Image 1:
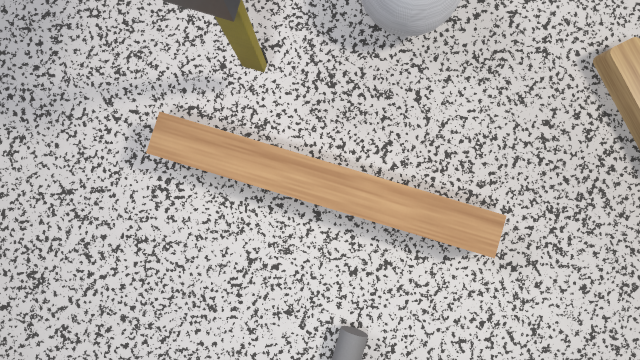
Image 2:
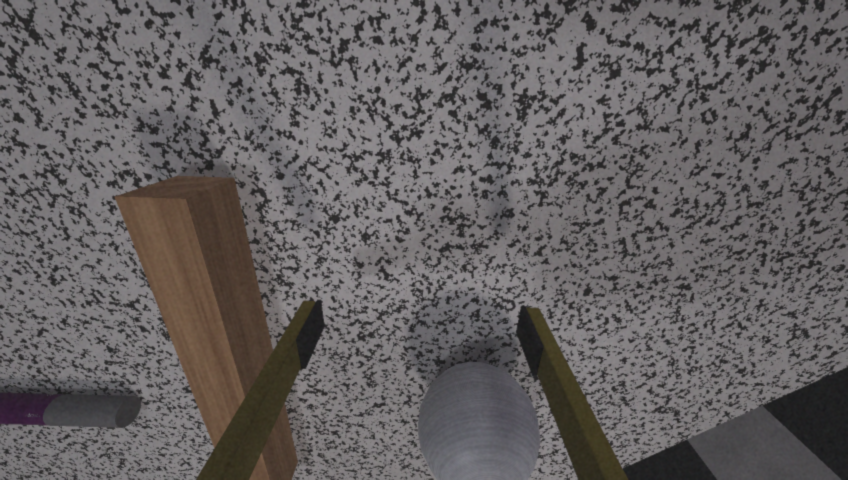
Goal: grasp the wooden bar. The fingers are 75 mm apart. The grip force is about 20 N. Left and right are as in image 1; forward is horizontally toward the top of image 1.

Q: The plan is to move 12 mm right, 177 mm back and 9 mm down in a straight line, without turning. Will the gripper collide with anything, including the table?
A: Yes.
